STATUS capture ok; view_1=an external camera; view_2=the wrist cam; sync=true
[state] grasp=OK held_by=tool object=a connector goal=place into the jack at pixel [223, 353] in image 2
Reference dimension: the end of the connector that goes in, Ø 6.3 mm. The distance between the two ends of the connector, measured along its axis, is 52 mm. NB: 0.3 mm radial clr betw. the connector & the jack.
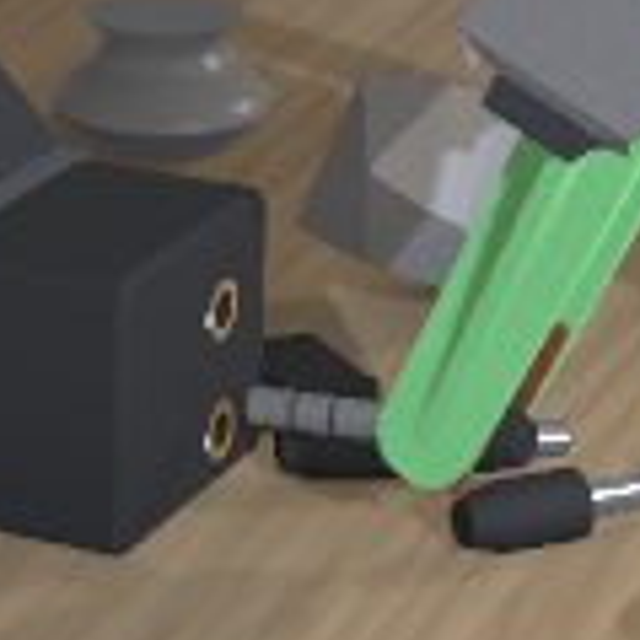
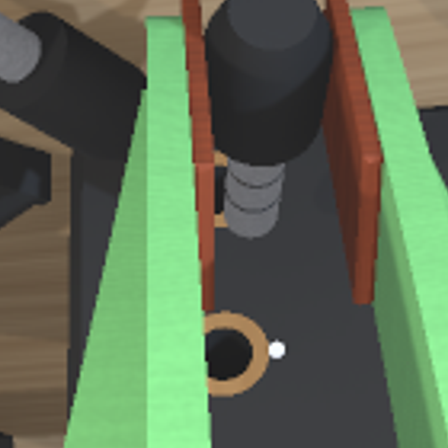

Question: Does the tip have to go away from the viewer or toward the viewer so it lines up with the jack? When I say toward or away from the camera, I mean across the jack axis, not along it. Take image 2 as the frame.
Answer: Toward
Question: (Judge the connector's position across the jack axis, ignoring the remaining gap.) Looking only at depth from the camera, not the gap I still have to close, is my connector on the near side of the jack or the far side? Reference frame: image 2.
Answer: It's on the far side.
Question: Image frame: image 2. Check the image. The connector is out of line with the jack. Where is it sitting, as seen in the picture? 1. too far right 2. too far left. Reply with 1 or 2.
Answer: 1
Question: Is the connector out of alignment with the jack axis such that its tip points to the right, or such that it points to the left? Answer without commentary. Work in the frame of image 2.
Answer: Left
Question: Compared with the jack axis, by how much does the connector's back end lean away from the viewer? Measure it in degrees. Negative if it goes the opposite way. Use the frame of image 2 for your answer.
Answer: -6
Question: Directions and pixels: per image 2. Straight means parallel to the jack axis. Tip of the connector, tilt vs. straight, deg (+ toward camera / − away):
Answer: -6°
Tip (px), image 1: [250, 404]
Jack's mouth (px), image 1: [223, 309]
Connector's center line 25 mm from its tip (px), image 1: [380, 421]
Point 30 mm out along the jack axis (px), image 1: [385, 338]
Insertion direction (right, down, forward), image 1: [-0.90, -0.15, 0.42]
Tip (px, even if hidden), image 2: [250, 215]
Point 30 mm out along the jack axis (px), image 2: [206, 248]
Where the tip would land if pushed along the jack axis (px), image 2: [253, 241]
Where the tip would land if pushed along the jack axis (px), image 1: [211, 397]
